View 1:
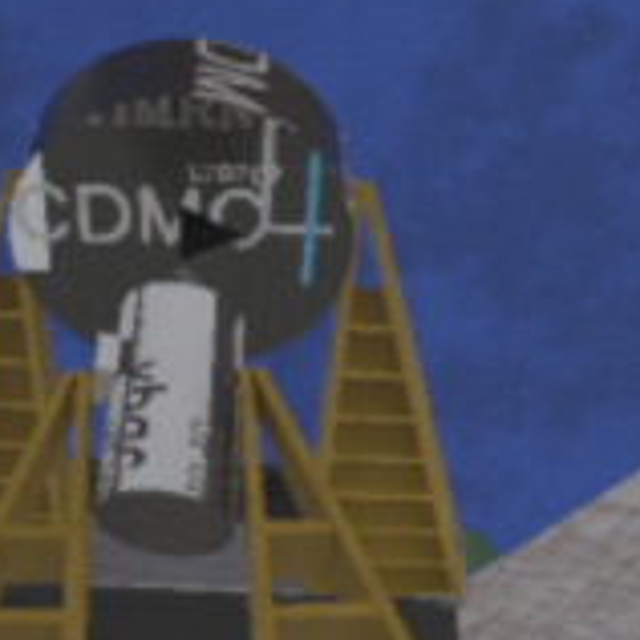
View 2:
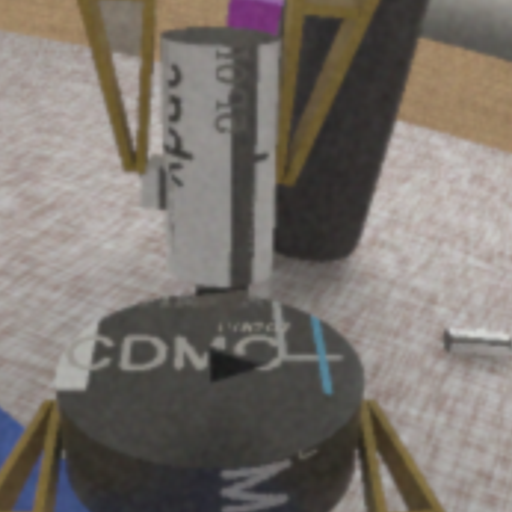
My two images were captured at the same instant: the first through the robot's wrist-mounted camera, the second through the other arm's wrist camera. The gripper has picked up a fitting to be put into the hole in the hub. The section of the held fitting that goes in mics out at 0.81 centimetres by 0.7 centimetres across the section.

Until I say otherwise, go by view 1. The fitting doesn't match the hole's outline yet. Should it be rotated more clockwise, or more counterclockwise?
It should be rotated more counterclockwise.
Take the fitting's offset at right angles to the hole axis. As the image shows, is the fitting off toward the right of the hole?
No
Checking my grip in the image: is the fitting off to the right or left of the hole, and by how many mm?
Left, 1.7 mm
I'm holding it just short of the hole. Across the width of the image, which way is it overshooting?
To the left.
